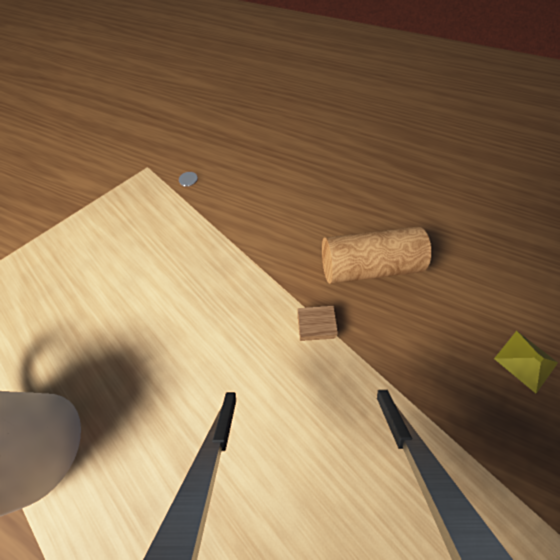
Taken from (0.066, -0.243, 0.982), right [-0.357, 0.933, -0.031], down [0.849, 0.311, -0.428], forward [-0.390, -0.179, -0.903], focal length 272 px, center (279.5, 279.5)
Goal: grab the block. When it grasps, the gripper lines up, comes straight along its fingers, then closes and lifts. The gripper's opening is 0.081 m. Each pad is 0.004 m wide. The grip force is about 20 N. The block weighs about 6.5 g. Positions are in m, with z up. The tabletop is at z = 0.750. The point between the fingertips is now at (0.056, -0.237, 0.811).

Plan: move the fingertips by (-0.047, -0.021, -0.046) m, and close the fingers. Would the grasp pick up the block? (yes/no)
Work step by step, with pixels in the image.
Open fingertips: (247, 330) and (347, 328)
Their height above the table: 0.015 m
Way in: clear.
The fingers overlap it by 0.001 m from their tips.
They meet a corner or a slope.
That's too steep for friction to hold.
Answer: no

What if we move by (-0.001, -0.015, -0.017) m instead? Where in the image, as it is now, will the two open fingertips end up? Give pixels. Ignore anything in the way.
(219, 387) and (345, 385)

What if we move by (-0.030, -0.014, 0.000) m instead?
(236, 340) and (364, 337)

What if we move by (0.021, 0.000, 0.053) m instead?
(187, 448) and (405, 445)

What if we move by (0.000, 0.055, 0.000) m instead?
(326, 435) and (477, 433)

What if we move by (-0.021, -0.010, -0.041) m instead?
(245, 365) and (353, 363)

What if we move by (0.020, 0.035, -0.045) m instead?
(282, 448) and (402, 447)

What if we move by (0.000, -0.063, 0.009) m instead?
(136, 354) and (273, 351)

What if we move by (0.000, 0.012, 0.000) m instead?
(255, 404) and (398, 402)
